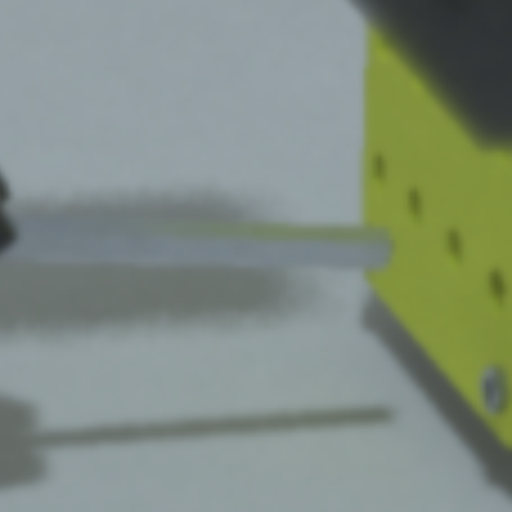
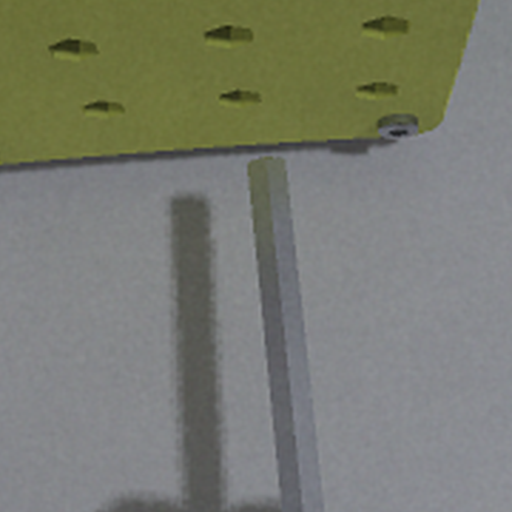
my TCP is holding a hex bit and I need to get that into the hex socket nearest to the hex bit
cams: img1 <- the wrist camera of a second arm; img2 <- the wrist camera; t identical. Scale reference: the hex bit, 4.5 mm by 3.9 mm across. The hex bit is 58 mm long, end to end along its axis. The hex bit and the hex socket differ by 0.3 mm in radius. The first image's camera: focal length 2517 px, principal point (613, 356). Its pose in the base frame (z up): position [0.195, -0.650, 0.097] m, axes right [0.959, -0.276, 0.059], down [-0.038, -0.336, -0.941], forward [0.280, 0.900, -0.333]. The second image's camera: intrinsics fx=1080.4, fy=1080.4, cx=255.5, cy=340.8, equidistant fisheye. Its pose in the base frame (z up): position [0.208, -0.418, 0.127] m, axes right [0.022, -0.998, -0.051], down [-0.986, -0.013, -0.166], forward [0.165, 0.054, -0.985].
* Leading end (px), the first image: (386, 248)
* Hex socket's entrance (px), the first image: (453, 248)
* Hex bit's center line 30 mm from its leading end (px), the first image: (88, 240)
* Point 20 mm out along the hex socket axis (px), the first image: (261, 257)
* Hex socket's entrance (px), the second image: (239, 99)
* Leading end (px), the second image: (266, 164)
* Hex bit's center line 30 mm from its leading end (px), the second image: (297, 454)
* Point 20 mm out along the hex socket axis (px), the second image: (248, 283)
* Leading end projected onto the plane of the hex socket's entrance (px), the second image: (262, 93)
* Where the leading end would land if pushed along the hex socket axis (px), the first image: (461, 244)
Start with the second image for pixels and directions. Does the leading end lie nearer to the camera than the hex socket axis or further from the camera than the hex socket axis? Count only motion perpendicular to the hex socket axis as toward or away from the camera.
Nearer
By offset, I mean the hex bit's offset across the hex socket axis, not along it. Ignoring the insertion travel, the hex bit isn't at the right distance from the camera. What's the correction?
Move it farther from the camera.
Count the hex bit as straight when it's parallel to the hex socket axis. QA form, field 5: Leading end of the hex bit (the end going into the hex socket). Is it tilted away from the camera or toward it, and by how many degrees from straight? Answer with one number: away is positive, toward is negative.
5°
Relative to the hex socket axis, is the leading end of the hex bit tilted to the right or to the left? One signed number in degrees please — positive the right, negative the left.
-3
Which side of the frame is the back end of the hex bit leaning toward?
Right
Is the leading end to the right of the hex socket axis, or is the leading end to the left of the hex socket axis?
Right
